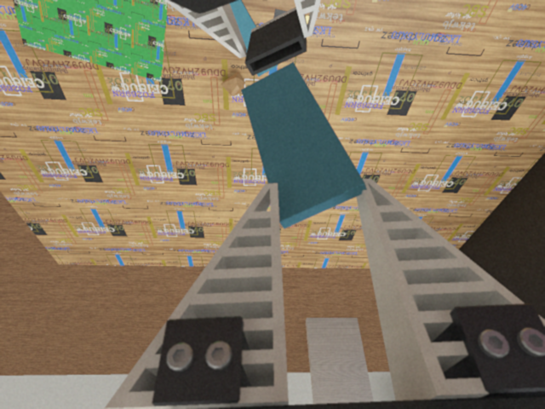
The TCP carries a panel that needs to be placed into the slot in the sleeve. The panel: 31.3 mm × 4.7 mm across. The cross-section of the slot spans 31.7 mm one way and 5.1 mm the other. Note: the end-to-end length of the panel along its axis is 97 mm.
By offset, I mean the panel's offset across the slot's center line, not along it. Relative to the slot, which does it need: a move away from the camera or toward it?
toward
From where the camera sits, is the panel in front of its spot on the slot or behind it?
behind
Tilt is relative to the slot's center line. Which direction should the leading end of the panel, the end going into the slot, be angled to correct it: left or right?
right
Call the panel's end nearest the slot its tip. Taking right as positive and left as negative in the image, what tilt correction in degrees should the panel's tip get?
14°
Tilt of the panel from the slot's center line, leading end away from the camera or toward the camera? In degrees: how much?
away, 6°
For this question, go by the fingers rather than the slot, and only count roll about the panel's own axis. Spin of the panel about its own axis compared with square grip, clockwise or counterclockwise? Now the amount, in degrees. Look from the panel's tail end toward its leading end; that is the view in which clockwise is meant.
counterclockwise, 21°
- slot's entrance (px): (275, 56)
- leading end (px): (268, 79)
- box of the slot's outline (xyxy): [249, 41, 302, 71]
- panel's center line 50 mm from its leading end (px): (290, 130)
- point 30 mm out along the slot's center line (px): (272, 84)
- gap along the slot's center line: 22.9 mm
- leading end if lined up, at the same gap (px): (273, 77)
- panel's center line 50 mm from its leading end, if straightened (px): (261, 139)
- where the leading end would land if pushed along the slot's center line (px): (270, 58)
